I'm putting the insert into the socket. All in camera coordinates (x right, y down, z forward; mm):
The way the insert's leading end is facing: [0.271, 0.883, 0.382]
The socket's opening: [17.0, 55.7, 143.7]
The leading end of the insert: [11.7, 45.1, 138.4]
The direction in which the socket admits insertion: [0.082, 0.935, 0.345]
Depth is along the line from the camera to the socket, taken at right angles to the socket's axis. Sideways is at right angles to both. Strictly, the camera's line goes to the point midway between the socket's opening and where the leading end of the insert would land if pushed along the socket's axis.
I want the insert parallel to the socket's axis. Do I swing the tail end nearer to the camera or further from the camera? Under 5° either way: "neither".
neither

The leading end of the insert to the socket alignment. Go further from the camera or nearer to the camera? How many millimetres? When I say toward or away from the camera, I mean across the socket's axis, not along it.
1.6 mm further

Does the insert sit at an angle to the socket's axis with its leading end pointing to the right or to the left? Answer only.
right

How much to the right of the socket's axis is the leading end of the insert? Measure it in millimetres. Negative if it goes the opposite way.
-4.2
